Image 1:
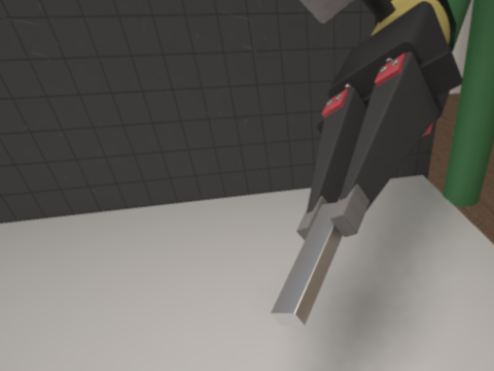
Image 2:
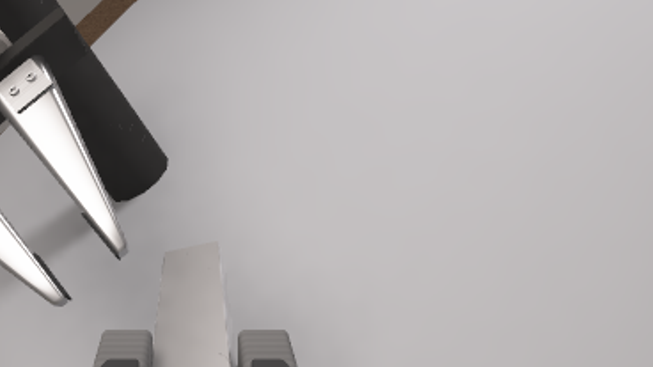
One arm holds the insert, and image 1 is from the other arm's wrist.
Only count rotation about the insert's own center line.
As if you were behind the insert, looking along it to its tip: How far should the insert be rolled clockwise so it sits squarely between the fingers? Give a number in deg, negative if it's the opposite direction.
13

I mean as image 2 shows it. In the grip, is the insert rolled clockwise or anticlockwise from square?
Anticlockwise

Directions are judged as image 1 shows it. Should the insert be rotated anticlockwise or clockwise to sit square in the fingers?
Anticlockwise

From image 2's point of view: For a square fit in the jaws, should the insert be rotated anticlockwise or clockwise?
Clockwise
